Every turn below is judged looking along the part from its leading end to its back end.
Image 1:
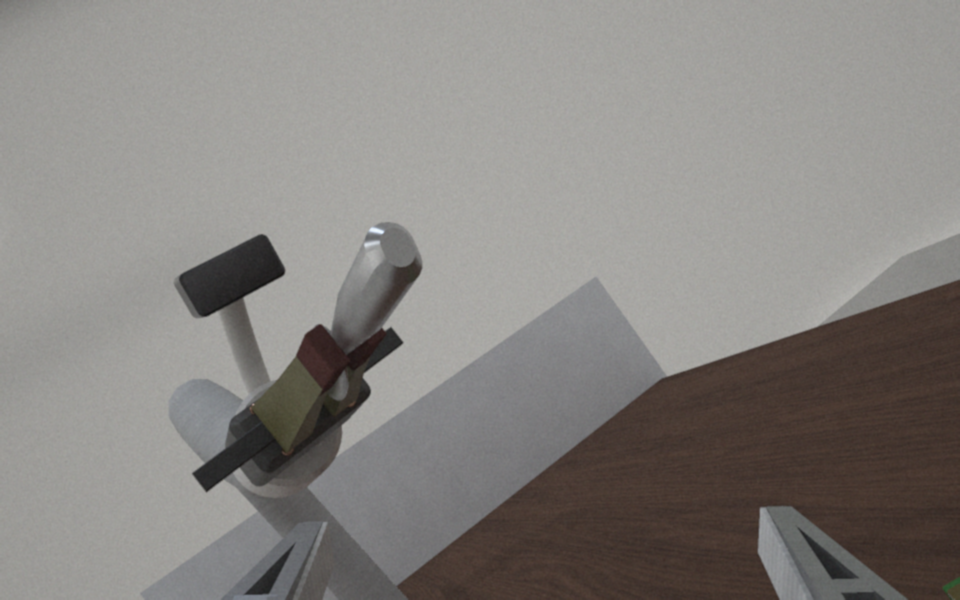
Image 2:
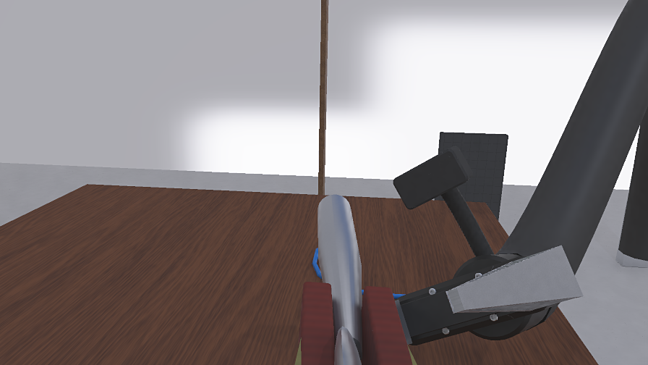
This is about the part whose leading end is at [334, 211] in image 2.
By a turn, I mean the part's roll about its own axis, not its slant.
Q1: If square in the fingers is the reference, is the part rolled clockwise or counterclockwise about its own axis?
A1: clockwise

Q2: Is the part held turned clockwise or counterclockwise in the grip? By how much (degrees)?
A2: clockwise, 15.5°

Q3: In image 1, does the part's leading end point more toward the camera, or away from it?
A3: toward
